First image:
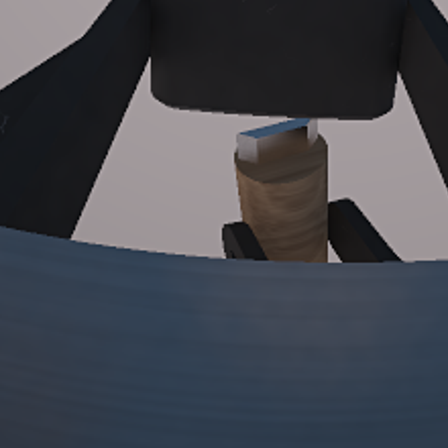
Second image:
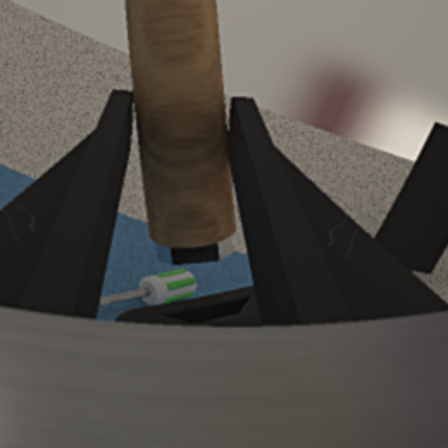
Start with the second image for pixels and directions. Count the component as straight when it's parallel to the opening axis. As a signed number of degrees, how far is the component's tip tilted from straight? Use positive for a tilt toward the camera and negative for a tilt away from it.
+8°

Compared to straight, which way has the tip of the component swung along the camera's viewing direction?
Toward the camera

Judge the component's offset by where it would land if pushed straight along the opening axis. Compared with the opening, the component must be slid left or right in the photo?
Right

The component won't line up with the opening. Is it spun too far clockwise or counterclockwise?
It's spun 20° too far clockwise.

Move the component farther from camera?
No

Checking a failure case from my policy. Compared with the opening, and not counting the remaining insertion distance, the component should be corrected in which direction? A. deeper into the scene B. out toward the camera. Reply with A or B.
B

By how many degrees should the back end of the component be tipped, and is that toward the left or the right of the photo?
10°, toward the right.

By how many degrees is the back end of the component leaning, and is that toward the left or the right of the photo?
10°, toward the left.
